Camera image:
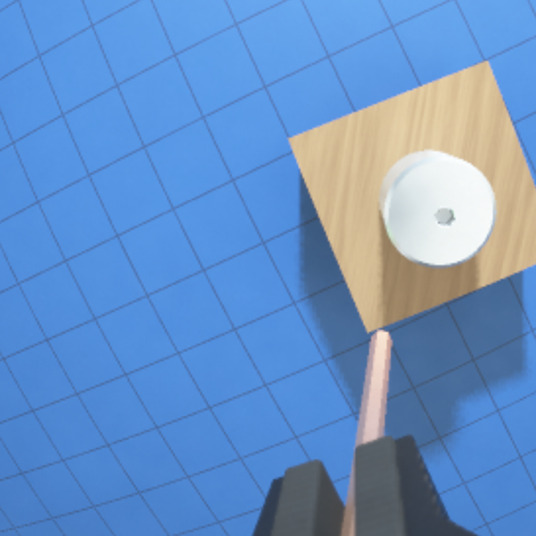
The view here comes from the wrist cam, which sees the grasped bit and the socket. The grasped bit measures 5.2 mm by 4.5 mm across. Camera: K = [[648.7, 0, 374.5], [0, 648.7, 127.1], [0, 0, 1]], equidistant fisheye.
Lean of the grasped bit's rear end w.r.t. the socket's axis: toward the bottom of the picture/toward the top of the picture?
Down

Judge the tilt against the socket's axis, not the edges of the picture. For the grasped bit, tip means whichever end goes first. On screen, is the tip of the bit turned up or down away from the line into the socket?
up
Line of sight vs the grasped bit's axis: 28.1°

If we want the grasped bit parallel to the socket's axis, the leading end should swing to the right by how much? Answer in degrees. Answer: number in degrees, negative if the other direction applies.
-5.7

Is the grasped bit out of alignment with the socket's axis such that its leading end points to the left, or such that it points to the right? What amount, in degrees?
Right, 5.7°
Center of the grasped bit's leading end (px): (381, 338)

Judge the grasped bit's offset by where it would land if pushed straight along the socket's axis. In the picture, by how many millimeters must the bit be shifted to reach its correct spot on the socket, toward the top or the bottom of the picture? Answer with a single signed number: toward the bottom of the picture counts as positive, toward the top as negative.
-26.2 mm
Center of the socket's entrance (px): (445, 217)
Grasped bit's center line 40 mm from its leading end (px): (370, 430)
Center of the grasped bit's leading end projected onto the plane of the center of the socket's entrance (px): (376, 304)

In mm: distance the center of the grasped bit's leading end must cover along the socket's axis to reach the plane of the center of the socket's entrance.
Can't tell exactly from nearly end-on: roughly 13 to 33 mm. A side view would help.
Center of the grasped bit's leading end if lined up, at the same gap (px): (462, 235)
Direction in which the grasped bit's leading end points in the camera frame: [0.06, -0.16, 0.98]
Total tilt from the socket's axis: 10.1°
